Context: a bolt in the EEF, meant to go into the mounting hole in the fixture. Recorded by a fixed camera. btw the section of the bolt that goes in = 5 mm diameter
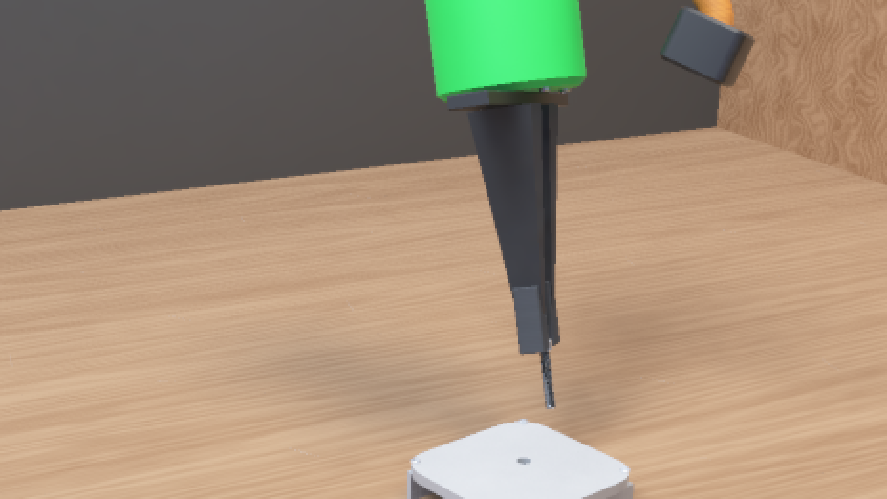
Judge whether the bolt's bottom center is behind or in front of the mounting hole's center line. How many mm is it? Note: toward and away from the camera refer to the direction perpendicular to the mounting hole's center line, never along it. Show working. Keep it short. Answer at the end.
Bottom at (550, 407), mounting hole at (524, 460)
Gap along the axis ≈ 8.1 mm
Pushed straight in, it lands at (550, 423)
Its miss has a component of 37.9 px away from the viewer
Scale that way ≈ 0.96 px/mm
Offset = 37.9 / 0.96 = 39.5 mm
Answer: behind, 39.5 mm

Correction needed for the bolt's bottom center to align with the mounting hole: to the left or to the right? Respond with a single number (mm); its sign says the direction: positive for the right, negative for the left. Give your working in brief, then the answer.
Bottom at (550, 407), mounting hole at (524, 460)
Gap along the axis ≈ 8.1 mm
Pushed straight in, it lands at (550, 423)
Its miss has a component of 24.9 px to the right
Scale that way ≈ 2.23 px/mm
Offset = 24.9 / 2.23 = 11.2 mm
Answer: -11.2

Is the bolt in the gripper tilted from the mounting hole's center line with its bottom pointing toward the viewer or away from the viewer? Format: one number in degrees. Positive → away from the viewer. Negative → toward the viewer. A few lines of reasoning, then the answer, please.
If it were straight, the bolt would be seen about 66° from end-on
It's seen about 80° from end-on
Its tail end leans 80 - 66 = 14° away from the viewer, so its bottom points toward the viewer
Answer: -14

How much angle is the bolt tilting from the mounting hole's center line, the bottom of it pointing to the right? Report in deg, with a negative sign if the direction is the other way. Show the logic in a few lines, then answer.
Bottom at (550, 407)
20 mm back along its center line: (546, 365)
If it were straight, that would be at (552, 367)
The difference has a component of 6.2 px to the left
At about 2.2 px/mm, that's 6.2 / 2.2 = 2.8 mm
Its tail end leans asin(2.8 / 20) = 8° that way, so its bottom points to the right
Answer: 8

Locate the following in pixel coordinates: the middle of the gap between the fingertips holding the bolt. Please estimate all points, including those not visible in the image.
(540, 348)

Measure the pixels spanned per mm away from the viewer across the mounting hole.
1.0

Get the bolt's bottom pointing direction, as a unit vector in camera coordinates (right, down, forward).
[0.12, 0.98, 0.18]

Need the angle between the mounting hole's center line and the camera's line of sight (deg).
64°

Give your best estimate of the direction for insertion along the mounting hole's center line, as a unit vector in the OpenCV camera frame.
[-0.01, 0.91, 0.42]
